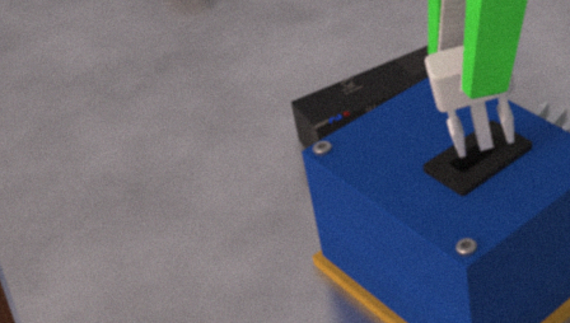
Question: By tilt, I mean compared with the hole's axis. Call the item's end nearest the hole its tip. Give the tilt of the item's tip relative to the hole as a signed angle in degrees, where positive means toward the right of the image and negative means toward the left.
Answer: +4°
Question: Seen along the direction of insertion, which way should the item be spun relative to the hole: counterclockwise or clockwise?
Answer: It should be spun counterclockwise.
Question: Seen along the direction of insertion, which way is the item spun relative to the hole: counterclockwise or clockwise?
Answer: It's spun clockwise.
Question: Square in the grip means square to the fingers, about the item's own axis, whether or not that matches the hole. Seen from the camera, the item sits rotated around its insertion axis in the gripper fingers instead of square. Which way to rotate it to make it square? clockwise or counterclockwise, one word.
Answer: counterclockwise
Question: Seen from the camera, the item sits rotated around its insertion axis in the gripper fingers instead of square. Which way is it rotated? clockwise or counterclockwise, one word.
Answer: clockwise
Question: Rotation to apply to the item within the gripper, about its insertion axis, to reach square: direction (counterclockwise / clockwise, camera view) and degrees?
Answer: counterclockwise, 17°
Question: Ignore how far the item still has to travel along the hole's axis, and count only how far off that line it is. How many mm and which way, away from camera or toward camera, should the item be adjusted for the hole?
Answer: 8 mm away from the camera.
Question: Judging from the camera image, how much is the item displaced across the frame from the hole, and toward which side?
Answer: 2 mm toward the right
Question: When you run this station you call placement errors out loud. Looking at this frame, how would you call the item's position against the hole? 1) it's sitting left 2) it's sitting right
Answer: 2
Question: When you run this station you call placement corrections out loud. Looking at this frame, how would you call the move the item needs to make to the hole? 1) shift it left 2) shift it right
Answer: 1
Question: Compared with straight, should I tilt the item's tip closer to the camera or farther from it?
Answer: Closer to the camera.
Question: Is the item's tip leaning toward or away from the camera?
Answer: It's leaning away from the camera.
